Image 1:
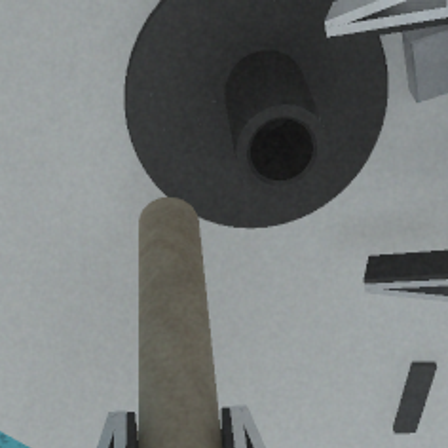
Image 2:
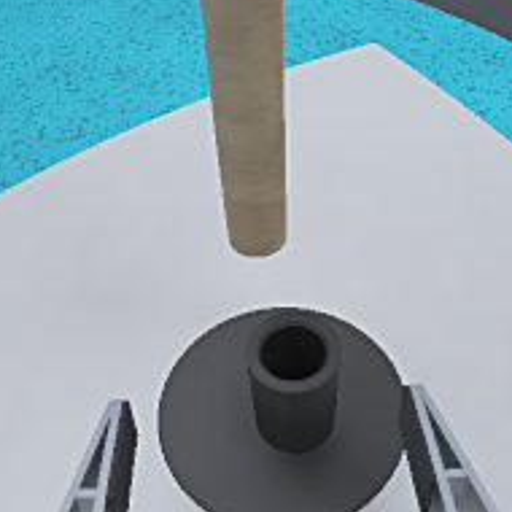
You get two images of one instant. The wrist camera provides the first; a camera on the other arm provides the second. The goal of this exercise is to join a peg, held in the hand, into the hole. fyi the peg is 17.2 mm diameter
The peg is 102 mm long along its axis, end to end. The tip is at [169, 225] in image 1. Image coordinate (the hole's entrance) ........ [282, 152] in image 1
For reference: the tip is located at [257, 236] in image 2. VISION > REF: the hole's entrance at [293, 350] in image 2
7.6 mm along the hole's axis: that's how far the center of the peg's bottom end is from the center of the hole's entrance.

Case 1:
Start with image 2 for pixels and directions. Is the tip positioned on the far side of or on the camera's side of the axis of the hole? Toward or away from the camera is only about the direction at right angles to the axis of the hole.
far side

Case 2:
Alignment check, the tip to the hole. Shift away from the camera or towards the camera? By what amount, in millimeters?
towards, 35.6 mm

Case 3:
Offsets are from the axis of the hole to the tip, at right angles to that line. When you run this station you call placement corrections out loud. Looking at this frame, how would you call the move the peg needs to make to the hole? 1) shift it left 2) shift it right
2
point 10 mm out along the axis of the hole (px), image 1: [287, 169]
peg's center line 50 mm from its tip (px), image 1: [174, 332]
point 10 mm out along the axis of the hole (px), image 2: [293, 329]
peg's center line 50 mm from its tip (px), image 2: [247, 94]
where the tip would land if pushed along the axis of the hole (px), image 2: [259, 252]
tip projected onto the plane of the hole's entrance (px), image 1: [168, 211]

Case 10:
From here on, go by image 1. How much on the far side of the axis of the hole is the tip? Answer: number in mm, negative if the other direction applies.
+11.8

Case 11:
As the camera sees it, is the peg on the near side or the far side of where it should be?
the far side
